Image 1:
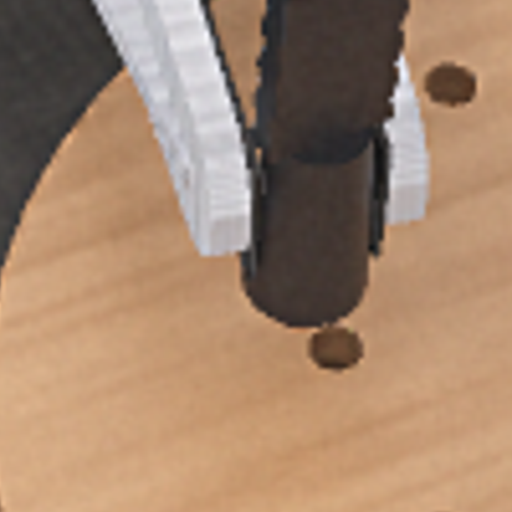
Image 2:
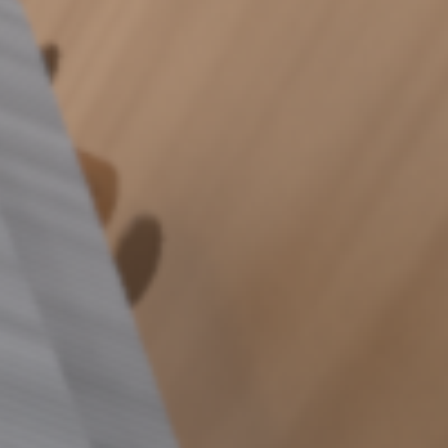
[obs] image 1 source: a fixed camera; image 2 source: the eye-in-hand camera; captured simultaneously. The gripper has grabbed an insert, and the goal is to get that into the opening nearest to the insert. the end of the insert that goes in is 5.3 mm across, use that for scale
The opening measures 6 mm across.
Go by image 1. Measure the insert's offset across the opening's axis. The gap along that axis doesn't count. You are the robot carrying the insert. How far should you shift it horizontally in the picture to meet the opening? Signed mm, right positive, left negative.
+4.4 mm

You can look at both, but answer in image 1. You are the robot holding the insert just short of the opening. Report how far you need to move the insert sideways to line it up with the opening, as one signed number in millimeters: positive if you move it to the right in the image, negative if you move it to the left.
+4.4 mm

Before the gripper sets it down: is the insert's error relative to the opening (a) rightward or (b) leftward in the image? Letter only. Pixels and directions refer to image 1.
b
